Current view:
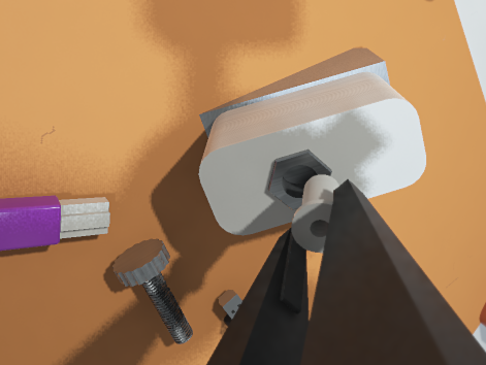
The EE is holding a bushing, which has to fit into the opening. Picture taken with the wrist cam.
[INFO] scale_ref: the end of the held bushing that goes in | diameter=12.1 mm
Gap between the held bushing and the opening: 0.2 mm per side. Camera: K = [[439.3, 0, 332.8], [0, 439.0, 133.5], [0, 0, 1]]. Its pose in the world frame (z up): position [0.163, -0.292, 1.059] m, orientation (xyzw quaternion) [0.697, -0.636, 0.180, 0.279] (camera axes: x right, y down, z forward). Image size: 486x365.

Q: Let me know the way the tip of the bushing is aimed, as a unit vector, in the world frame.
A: [0.24, -0.57, -0.79]
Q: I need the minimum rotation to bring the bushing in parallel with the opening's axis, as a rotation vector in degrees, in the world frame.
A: [9, 2, 1]
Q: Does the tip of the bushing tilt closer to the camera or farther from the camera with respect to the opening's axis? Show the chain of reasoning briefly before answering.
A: If it were straight, the bushing would be seen about 29° from end-on
It's seen about 28° from end-on
Its tail end leans 29 - 28 = 1° closer to the camera, so its tip points farther from the camera
=> Farther
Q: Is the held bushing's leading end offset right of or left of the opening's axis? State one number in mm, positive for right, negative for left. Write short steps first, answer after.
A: Tip at [322, 191], opening at [300, 181]
Gap along the axis ≈ 6.6 mm
Pushed straight in, it lands at [319, 182]
Its miss has a component of 18.6 px right
Scale that way ≈ 2.93 px/mm
Offset = 18.6 / 2.93 = 6.3 mm
=> 6.3
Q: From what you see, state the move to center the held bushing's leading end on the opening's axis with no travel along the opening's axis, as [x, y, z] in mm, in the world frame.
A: [-0.4, 5.9, -3.1]
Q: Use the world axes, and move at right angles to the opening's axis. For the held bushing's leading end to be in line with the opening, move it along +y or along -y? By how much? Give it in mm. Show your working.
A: Move right ≈ -6.3 mm, along [0.34, -0.80, 0.49]
Move farther from the camera ≈ -1.9 mm, along [-0.91, -0.41, -0.03]
y: -6.3 × -0.8 + -1.9 × -0.41 = 5.8 mm
=> +y, 5.8 mm
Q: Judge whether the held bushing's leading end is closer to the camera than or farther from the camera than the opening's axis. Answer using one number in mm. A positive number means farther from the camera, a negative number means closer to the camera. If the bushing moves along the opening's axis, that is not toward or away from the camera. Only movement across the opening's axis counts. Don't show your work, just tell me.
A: 1.9
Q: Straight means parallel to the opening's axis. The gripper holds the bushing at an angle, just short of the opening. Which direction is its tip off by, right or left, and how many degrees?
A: Right, 9 degrees
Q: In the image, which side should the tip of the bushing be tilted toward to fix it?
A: Left
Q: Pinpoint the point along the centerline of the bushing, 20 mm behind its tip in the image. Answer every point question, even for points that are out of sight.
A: [320, 223]
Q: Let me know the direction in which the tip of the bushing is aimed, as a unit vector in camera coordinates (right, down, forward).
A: [0.00, -0.35, 0.94]
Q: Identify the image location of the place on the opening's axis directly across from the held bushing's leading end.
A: [302, 190]
